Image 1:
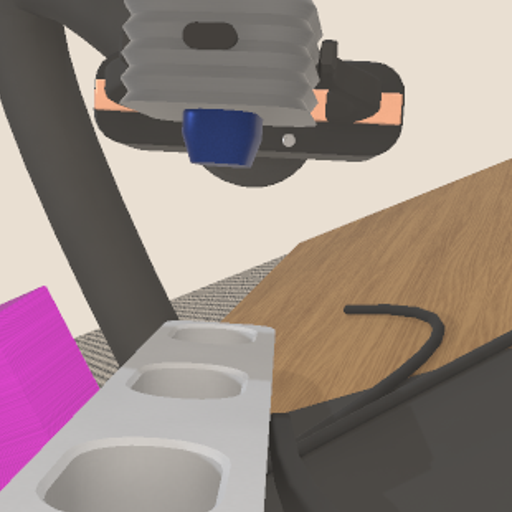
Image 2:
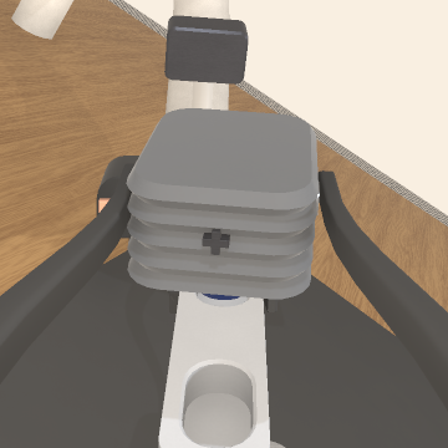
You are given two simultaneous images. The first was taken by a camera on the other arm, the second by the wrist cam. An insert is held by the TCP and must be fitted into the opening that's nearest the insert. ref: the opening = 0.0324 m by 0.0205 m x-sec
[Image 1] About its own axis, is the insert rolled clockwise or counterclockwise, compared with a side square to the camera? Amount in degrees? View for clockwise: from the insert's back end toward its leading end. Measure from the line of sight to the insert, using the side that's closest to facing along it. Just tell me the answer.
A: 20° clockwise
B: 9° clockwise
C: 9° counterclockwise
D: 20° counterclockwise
B

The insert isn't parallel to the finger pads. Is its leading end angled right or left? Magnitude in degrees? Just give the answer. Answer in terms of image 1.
0°

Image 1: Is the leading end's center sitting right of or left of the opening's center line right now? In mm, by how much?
0 mm

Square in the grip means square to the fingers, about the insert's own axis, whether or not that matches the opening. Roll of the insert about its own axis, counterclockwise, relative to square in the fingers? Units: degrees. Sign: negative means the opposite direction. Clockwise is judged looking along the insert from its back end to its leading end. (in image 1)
-5

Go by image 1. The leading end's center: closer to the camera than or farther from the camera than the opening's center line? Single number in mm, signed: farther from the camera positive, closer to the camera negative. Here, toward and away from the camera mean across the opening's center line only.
0

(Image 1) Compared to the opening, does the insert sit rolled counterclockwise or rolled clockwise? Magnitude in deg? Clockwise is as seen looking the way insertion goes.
Clockwise, 5°

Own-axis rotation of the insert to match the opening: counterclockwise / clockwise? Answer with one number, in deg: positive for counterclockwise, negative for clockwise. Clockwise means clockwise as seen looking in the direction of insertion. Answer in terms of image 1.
+5

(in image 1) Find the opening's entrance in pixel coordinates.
(213, 333)

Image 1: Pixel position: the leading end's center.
(221, 165)

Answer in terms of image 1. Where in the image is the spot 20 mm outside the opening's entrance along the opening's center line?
(217, 256)

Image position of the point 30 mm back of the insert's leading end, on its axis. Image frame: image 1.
(228, 44)

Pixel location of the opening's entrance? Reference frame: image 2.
(218, 400)

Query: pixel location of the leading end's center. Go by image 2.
(225, 274)

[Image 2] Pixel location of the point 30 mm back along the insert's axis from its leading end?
(228, 175)

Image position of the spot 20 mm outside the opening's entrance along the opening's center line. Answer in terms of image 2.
(220, 344)

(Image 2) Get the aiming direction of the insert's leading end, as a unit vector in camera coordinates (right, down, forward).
[-0.04, 0.95, 0.32]

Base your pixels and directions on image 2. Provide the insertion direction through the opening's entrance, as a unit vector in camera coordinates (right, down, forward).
[-0.04, 0.95, 0.32]

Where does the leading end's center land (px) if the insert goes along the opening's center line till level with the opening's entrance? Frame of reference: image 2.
(220, 399)

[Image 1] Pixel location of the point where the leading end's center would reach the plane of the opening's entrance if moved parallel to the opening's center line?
(211, 333)
